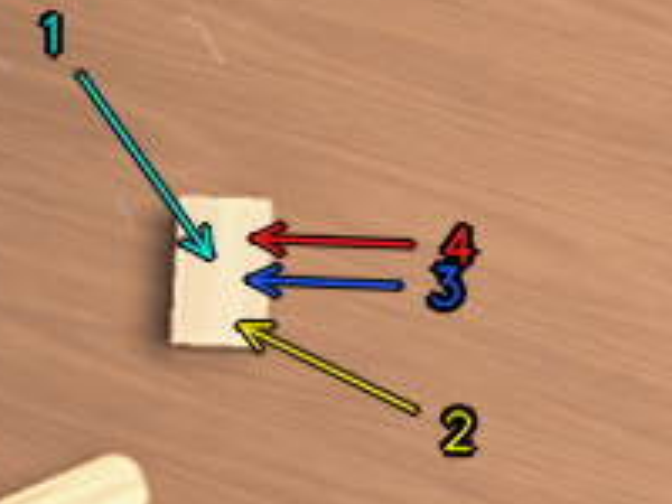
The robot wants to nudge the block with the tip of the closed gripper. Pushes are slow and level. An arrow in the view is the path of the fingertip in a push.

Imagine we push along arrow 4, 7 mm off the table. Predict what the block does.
It slides, and turns counterclockwise by about 35° (seen from above).
